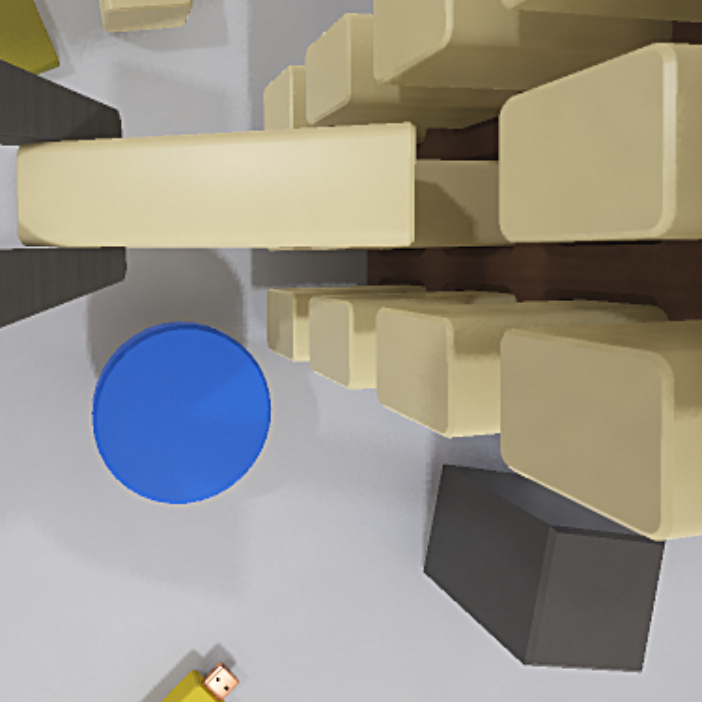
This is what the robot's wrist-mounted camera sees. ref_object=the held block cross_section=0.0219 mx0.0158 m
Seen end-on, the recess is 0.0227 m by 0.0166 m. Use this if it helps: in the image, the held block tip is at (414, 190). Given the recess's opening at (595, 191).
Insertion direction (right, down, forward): [0.98, -0.03, 0.21]
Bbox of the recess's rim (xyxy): [544, 121, 660, 246]
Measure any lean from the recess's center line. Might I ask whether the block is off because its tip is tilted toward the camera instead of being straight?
Yes
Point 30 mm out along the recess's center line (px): (417, 190)
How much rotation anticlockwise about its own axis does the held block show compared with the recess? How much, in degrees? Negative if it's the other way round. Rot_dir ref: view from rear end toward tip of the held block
0
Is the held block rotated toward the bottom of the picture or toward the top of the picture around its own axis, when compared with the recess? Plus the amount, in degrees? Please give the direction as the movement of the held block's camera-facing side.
0 deg
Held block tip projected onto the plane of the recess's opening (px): (597, 191)
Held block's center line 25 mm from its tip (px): (244, 194)
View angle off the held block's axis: 90 deg
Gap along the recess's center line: 30.8 mm
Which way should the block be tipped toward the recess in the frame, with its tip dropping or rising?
dropping
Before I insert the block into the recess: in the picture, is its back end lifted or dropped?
Dropped
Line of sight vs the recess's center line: 48 deg
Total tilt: 28 deg
